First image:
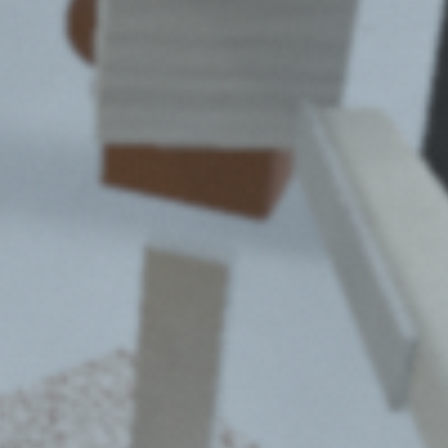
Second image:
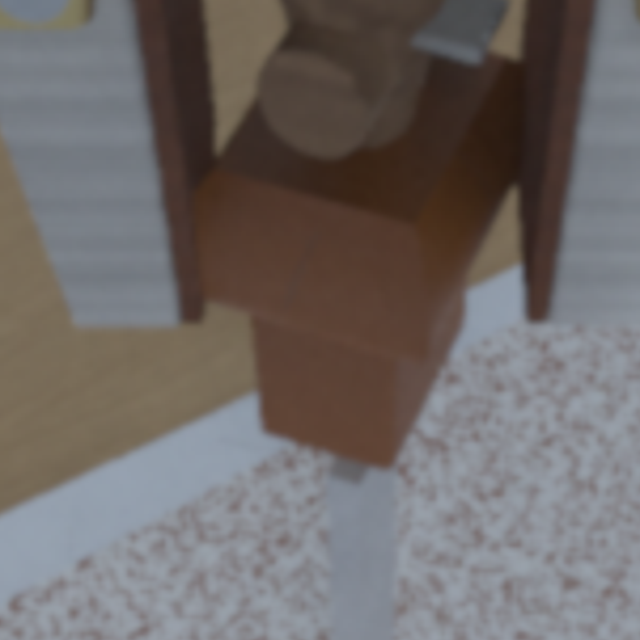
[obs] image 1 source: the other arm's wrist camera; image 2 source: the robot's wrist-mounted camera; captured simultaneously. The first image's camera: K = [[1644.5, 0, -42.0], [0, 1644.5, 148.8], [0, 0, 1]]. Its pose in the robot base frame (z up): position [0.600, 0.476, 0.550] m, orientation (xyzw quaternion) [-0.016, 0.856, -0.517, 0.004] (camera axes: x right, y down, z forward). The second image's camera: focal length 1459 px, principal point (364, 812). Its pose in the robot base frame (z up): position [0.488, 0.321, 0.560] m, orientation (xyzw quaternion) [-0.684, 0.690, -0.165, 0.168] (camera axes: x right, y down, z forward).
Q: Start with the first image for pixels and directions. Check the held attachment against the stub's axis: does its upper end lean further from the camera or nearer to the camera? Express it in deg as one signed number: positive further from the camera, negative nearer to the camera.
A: 0
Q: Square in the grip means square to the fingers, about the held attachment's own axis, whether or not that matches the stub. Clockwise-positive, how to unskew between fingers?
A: -22°
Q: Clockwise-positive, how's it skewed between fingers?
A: +22°
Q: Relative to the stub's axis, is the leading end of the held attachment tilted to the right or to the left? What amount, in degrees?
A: 1° left
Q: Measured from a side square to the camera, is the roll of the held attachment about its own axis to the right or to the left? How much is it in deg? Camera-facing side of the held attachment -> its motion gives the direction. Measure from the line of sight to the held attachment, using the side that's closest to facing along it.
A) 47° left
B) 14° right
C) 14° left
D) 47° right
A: C
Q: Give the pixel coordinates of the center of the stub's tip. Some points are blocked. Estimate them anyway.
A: (190, 248)
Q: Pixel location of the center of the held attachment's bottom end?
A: (197, 180)
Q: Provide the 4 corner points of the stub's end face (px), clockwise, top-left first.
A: (153, 231), (237, 250), (229, 265), (143, 245)
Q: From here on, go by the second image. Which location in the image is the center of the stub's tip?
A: (362, 442)
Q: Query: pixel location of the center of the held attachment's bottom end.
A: (364, 376)
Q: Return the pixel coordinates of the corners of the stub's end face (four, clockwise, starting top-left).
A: (365, 399), (398, 409), (359, 485), (326, 475)
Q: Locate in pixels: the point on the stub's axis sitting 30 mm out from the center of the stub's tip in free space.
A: (360, 161)
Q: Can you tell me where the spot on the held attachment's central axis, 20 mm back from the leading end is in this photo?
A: (364, 183)
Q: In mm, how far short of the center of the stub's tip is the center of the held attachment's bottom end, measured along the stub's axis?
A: 8.3 mm
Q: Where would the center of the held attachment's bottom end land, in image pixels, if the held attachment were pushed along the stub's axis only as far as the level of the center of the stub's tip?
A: (365, 442)
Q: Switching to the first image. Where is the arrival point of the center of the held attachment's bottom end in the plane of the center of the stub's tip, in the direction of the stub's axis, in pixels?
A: (191, 247)
